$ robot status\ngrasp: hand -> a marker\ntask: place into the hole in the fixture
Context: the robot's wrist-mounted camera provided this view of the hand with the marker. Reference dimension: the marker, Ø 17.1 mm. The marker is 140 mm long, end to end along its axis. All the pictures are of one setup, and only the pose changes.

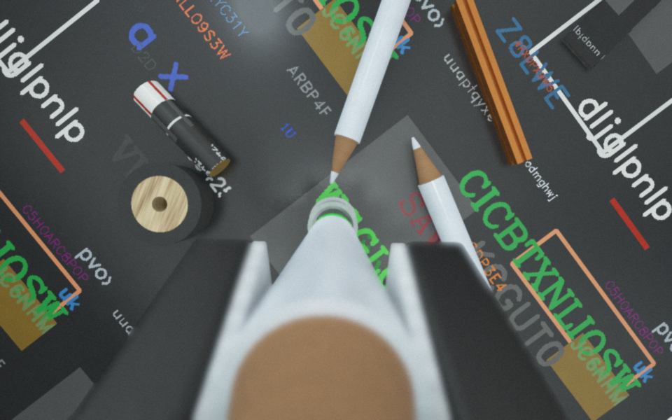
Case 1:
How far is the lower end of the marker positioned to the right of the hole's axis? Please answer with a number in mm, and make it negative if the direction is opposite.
0.0
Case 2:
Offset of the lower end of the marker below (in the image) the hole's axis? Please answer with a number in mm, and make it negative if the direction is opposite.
0.4
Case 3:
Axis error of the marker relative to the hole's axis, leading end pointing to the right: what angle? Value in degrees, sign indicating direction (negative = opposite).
0
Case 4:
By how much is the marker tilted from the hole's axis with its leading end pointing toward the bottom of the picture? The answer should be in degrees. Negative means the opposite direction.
0
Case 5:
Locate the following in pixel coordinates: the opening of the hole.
(332, 226)
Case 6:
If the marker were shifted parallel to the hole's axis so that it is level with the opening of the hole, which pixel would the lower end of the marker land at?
(332, 227)
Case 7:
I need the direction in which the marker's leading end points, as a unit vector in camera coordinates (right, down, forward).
[0.00, -0.05, 1.00]

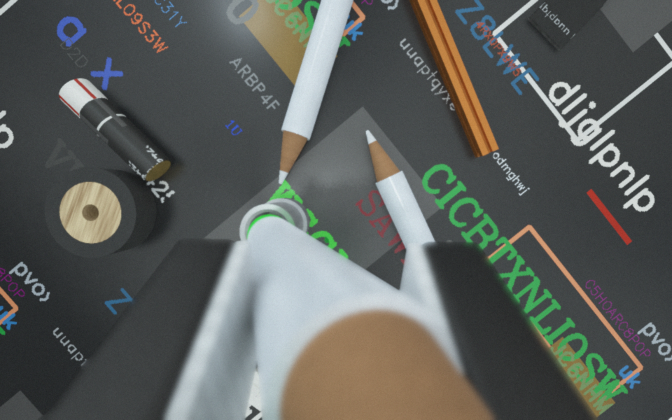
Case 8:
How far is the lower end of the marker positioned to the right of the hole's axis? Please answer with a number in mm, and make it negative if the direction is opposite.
3.2
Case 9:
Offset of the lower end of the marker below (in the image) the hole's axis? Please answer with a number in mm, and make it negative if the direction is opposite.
-0.2
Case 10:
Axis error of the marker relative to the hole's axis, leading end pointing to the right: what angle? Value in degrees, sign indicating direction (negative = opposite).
-15
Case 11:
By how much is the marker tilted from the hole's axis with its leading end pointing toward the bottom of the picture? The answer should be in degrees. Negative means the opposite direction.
0
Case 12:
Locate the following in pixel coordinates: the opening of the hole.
(267, 232)
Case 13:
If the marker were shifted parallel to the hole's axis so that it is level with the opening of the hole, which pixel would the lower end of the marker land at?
(274, 231)
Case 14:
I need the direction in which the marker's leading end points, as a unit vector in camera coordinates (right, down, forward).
[-0.27, -0.04, 0.96]

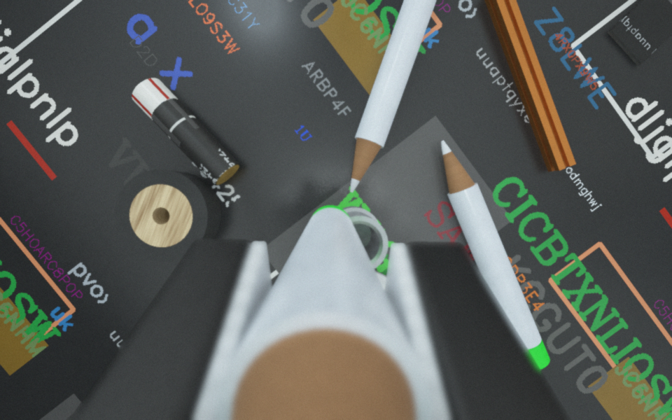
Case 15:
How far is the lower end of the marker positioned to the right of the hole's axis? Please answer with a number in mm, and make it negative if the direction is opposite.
-12.4
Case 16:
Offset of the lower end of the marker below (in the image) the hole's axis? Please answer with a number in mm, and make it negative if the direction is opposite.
-8.8
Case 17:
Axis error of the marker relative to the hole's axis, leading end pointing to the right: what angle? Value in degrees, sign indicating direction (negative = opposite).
-1
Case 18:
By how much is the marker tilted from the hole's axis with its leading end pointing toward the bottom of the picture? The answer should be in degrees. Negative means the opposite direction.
-2
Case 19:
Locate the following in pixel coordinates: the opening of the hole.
(359, 244)
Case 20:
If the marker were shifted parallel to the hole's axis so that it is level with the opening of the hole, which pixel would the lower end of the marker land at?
(330, 224)
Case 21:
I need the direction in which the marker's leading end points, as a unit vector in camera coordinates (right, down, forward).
[-0.01, -0.09, 1.00]

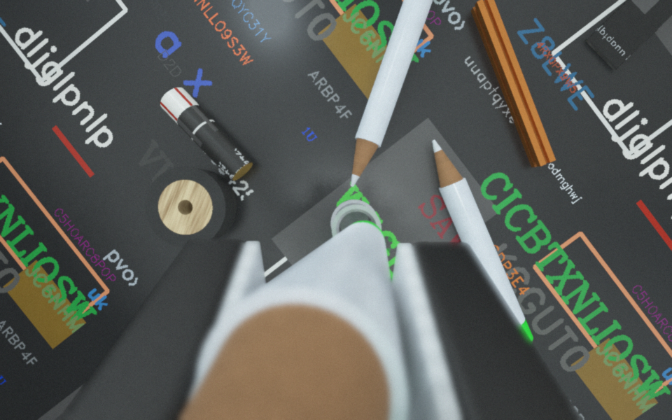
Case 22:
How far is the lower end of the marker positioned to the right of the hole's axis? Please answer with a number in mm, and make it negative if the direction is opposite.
1.9
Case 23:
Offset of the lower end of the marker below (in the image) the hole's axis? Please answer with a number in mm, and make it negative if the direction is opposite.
1.9
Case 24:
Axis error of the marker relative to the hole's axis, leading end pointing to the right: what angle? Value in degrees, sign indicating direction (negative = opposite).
6
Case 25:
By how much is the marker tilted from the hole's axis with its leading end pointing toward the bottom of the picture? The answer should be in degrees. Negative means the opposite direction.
2
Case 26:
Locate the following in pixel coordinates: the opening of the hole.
(356, 229)
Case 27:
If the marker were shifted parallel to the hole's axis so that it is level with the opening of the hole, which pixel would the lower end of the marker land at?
(360, 233)
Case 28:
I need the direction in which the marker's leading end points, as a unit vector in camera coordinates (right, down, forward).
[0.13, -0.02, 0.99]

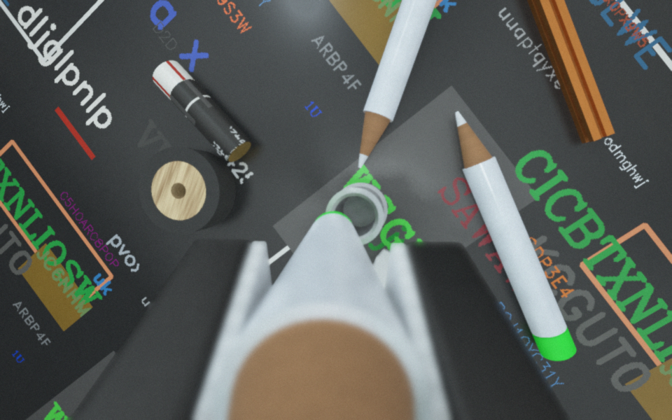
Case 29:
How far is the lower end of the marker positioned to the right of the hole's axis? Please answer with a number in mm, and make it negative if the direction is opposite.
-8.3
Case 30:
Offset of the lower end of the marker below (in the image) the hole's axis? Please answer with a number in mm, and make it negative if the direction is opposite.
5.7
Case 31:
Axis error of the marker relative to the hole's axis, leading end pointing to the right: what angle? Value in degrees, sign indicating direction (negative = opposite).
-8
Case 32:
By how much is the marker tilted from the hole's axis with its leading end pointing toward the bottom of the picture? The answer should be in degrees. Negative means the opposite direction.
1
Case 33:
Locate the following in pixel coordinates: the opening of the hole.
(354, 216)
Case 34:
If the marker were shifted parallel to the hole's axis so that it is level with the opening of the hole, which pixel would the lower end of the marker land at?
(334, 229)
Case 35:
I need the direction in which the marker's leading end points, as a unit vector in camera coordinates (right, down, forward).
[0.00, -0.06, 1.00]

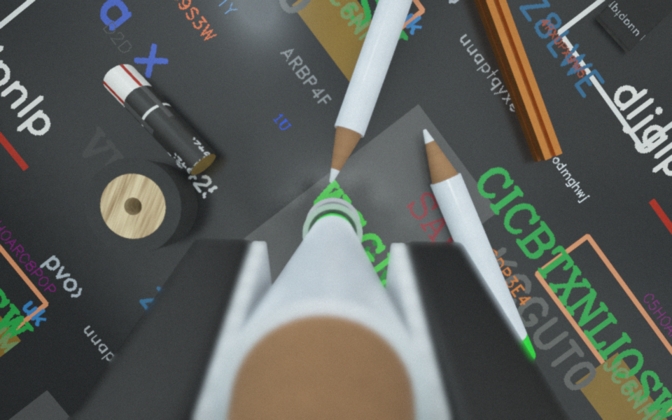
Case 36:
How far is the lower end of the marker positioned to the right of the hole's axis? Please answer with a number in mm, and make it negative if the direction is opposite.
0.0
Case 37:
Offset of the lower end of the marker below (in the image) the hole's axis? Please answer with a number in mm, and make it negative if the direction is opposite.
0.0
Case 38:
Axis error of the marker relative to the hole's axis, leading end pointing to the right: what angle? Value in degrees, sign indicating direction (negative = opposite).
0
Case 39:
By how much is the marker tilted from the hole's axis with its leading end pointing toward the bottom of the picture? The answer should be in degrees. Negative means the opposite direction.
0
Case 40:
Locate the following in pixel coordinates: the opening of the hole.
(332, 233)
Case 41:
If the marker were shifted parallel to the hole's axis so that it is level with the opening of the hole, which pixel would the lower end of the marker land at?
(332, 233)
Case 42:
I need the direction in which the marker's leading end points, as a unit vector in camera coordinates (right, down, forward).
[0.00, -0.05, 1.00]

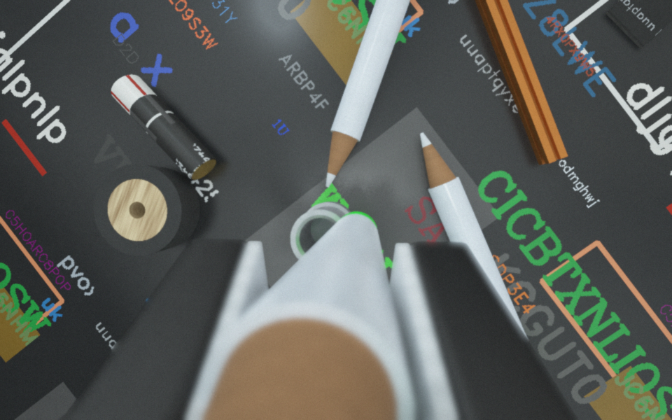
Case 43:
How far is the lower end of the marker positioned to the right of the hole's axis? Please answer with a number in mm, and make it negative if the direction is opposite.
15.4
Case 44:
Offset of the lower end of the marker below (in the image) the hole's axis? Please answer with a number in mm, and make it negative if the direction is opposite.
-3.2
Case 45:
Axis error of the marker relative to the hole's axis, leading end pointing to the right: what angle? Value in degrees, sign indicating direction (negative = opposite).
2
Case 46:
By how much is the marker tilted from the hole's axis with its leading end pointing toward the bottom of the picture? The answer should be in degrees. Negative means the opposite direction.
0
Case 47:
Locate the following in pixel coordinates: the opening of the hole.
(319, 239)
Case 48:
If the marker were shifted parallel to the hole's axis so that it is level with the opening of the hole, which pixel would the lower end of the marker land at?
(356, 231)
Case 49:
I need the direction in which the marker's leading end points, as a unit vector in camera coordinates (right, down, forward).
[0.10, -0.06, 0.99]

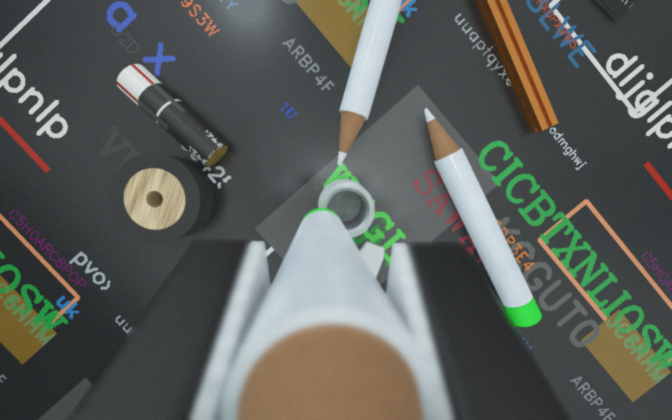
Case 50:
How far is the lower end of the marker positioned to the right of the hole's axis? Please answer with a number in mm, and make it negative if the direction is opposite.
-10.8
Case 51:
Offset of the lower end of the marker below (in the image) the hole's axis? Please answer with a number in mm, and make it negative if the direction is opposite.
6.6
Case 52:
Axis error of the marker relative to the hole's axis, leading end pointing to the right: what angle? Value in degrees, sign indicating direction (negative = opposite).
-3
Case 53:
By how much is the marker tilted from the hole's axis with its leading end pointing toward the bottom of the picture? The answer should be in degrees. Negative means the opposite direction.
0
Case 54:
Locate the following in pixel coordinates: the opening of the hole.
(346, 210)
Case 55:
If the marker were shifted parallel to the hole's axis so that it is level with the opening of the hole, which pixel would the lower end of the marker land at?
(322, 225)
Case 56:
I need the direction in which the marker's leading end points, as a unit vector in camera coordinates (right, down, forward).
[-0.05, -0.08, 1.00]
